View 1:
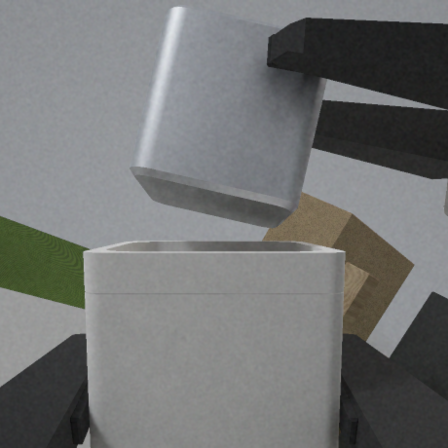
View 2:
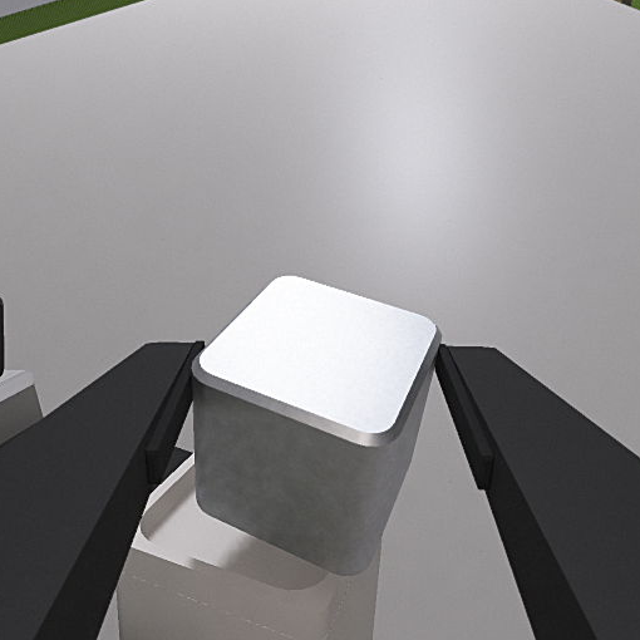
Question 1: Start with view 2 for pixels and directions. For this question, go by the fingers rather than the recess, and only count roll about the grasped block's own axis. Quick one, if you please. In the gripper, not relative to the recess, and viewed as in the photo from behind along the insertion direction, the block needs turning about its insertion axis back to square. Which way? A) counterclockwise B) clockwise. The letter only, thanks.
A
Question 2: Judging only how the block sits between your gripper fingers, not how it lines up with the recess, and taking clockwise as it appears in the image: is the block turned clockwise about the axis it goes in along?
Yes
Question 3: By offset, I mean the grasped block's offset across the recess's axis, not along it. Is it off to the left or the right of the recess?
right
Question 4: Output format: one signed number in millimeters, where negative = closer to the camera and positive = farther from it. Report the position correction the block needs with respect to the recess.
2.8
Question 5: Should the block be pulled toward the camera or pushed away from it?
pushed
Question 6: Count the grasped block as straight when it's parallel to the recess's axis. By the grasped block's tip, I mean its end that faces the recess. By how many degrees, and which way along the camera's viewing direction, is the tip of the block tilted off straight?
15° away from the camera
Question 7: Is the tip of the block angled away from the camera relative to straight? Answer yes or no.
yes
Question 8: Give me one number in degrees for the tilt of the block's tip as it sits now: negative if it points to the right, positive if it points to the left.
+2°
